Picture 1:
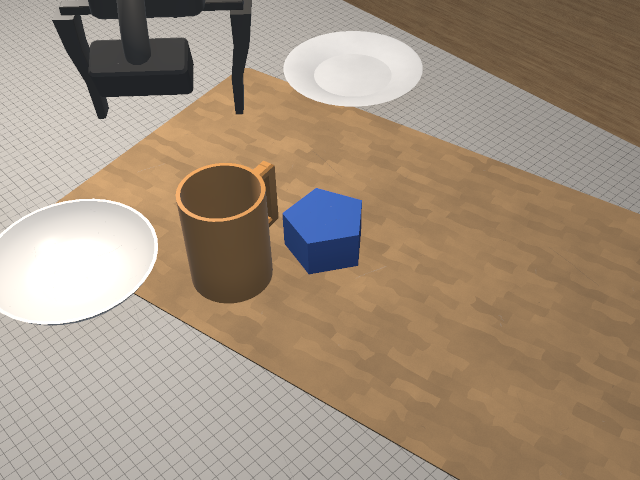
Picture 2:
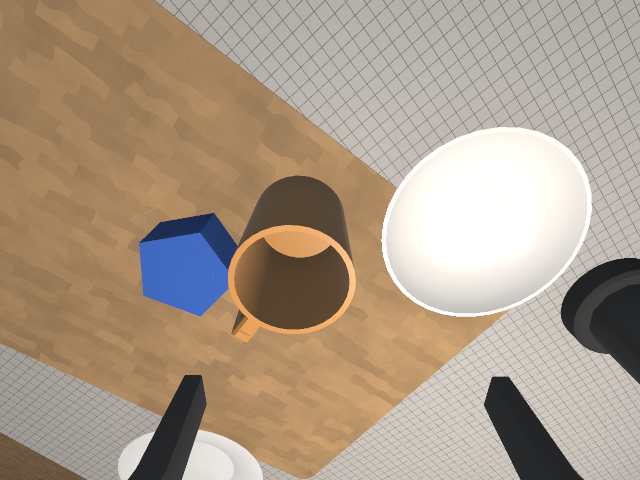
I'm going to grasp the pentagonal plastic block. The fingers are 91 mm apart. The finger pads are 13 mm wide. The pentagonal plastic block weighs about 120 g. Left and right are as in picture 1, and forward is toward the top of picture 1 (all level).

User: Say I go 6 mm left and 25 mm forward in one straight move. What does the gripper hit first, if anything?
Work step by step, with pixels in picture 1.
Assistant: Path of the gripper's tip: (171, 111) to (168, 91)
Height above the table: 187 mm to 187 mm
Nothing is in the way.
Answer: Nothing
